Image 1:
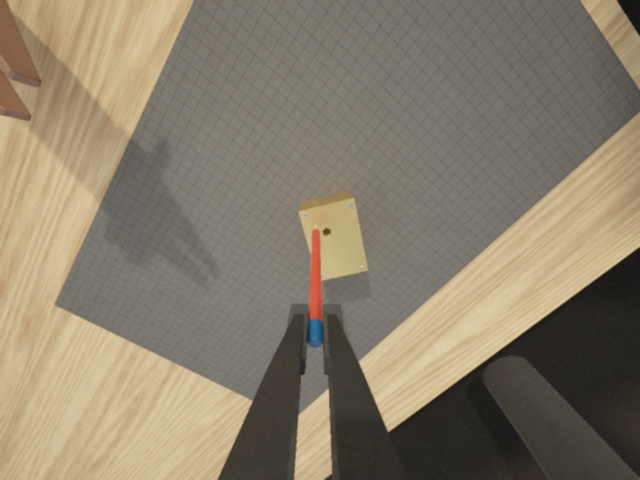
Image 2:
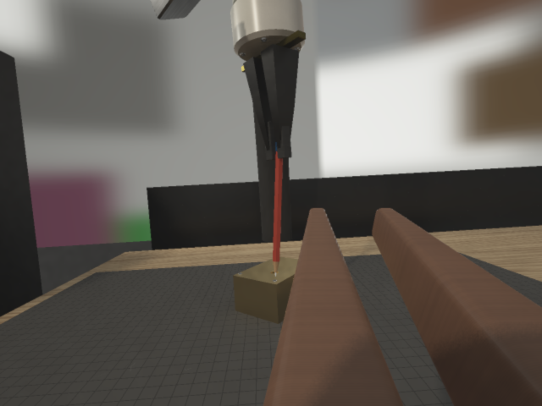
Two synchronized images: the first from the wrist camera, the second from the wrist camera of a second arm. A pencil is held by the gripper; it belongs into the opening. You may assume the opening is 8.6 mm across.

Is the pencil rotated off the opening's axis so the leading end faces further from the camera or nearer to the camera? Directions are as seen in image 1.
Nearer

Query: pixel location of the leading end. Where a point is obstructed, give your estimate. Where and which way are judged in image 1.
(315, 225)

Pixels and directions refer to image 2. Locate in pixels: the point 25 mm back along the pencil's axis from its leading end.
(276, 251)

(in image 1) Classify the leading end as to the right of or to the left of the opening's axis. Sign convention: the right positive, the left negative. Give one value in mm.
-11

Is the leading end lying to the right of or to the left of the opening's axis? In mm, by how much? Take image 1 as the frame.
11 mm left

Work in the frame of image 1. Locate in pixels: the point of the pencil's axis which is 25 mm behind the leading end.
(315, 236)

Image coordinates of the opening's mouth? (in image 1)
(326, 232)

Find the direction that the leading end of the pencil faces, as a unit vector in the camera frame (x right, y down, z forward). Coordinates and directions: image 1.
[-0.01, -0.48, 0.88]

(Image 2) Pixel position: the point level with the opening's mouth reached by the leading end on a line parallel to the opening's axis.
(275, 276)

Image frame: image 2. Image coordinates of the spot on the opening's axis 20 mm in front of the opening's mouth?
(273, 253)

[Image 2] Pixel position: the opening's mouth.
(274, 272)

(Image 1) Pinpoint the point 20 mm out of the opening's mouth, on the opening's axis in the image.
(327, 239)

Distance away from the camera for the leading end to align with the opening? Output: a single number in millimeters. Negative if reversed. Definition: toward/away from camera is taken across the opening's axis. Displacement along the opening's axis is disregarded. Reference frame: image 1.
8

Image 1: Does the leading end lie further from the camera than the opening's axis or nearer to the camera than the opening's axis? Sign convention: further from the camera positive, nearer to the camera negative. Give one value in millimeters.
-8

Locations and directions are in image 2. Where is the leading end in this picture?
(275, 276)

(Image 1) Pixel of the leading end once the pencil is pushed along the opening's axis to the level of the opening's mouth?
(315, 225)
